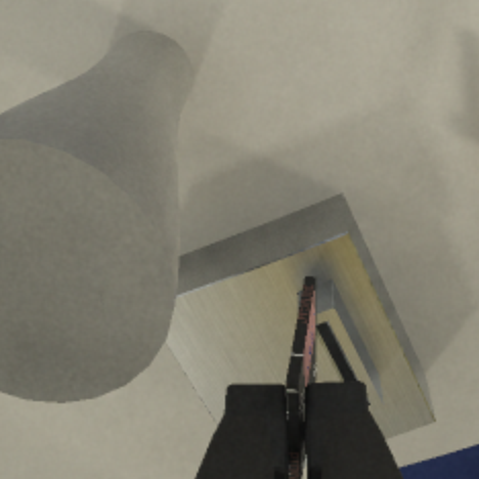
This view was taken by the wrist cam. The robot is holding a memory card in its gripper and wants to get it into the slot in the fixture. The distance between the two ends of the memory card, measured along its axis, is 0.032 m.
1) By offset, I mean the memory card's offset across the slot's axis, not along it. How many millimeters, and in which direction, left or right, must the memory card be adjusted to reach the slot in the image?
6.0 mm, right
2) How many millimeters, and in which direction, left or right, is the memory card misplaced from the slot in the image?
6.0 mm, left
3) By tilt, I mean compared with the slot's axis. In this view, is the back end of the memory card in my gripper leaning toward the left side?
Yes
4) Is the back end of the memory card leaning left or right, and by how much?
Left, 6°
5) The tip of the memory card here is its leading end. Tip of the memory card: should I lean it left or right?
Left.
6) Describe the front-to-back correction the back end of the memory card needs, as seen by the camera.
Leaning toward the camera
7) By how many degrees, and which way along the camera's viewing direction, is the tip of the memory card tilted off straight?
2° toward the camera
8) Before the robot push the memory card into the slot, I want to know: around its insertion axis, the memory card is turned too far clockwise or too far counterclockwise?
Too far clockwise
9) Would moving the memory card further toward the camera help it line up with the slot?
No
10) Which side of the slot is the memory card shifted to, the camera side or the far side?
The camera side, 18.1 mm.
